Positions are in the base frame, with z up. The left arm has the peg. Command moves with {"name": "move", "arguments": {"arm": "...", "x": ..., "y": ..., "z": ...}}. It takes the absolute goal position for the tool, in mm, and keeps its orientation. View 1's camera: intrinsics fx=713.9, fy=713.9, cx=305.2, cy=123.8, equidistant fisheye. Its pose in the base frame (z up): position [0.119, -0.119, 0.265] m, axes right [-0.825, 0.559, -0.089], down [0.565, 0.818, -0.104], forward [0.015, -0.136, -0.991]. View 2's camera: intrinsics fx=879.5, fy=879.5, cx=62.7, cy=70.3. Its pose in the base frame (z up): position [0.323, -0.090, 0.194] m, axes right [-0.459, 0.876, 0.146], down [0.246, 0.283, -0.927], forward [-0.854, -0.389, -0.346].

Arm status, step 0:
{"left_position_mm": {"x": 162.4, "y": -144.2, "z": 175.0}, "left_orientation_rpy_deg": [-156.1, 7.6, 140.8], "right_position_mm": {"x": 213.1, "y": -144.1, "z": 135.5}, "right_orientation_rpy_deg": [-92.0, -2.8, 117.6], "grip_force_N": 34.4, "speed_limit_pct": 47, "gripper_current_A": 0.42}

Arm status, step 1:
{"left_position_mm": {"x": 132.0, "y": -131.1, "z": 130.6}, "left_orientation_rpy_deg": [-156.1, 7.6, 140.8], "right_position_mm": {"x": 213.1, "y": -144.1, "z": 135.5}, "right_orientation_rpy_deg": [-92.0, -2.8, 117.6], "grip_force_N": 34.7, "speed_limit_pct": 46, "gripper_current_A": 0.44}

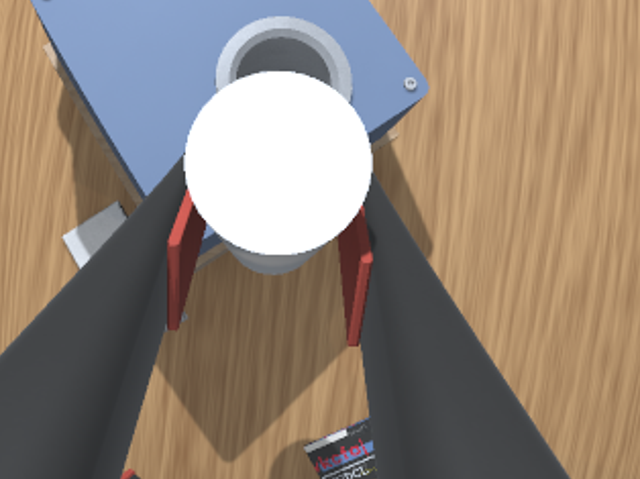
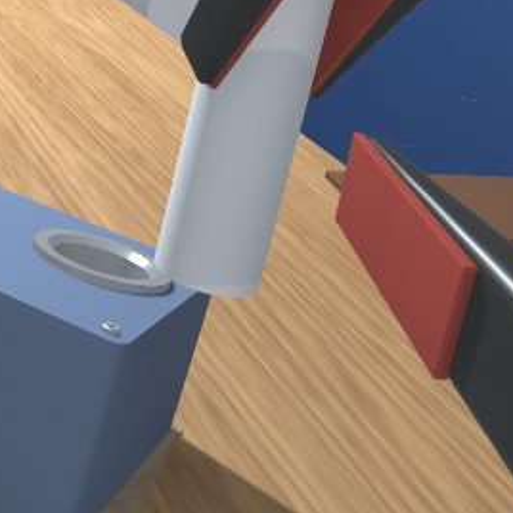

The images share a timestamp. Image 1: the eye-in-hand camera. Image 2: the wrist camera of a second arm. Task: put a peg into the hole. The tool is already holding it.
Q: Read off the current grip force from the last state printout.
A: 34.7 N
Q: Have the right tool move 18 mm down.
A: {"name": "move", "arguments": {"arm": "right", "x": 213.1, "y": -144.1, "z": 117.5}}
